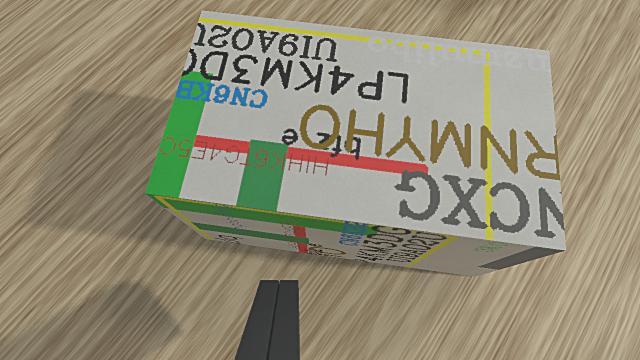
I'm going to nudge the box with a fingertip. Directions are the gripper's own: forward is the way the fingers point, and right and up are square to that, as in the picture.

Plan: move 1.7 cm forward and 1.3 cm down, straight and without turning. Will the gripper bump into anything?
No

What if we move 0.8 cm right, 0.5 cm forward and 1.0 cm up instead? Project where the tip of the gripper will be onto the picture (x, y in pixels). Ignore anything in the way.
(310, 273)

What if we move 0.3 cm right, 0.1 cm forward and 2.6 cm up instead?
(288, 229)
